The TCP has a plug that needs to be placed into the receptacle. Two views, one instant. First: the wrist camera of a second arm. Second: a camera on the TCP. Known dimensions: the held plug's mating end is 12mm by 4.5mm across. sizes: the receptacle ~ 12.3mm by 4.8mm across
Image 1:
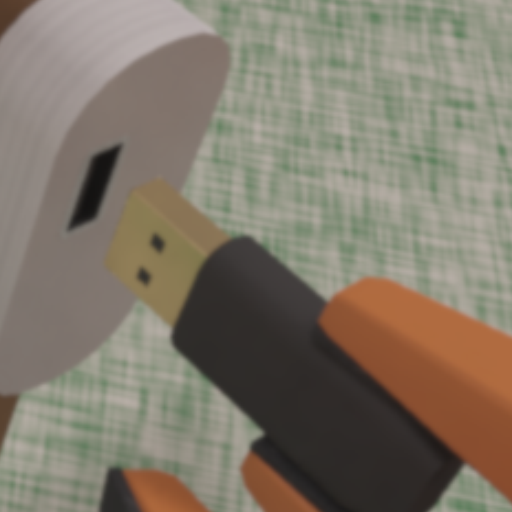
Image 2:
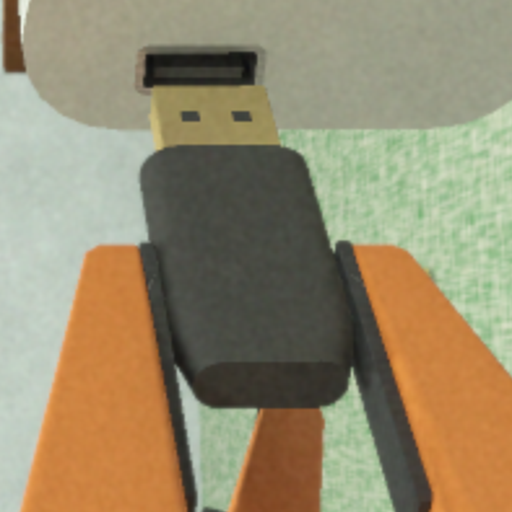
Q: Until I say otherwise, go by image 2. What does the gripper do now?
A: It's lined up and straight, so guide it straight in.
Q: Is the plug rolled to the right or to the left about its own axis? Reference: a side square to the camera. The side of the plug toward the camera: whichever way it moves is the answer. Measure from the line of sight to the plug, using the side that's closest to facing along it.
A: right
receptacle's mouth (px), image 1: [93, 188]
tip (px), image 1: [130, 220]
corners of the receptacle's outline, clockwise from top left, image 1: [91, 155], [123, 141], [96, 219], [64, 233]
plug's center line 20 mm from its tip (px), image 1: [262, 339]
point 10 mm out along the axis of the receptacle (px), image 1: [155, 243]
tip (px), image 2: [207, 101]
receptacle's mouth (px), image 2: [200, 70]
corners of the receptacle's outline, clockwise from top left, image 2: [145, 52], [258, 51], [253, 87], [142, 88]
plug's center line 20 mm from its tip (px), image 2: [233, 221]
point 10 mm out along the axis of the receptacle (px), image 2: [211, 124]
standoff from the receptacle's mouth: 6 mm
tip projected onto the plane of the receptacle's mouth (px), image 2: [200, 70]
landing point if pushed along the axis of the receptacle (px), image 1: [93, 188]
